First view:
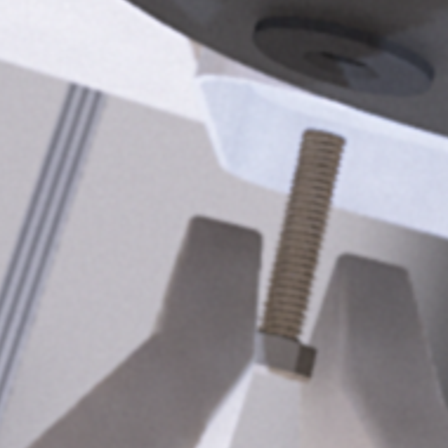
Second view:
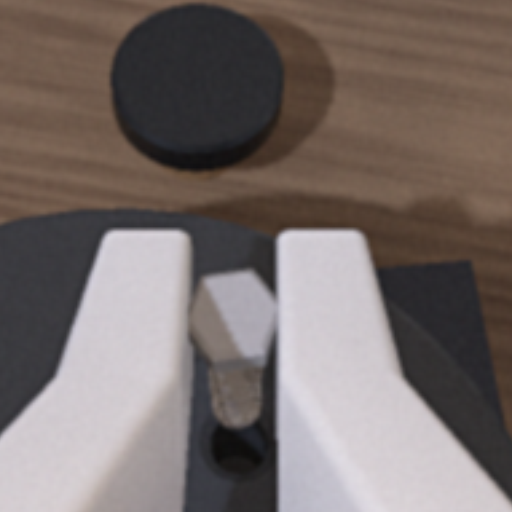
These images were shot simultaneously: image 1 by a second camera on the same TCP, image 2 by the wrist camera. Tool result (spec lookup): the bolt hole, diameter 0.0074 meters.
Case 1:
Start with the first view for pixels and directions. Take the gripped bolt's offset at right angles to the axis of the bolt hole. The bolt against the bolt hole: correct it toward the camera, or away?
toward the camera
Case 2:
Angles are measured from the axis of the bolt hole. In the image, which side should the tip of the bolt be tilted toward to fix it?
Right
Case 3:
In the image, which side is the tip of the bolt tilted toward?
Left
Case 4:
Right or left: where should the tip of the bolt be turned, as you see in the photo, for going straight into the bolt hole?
right
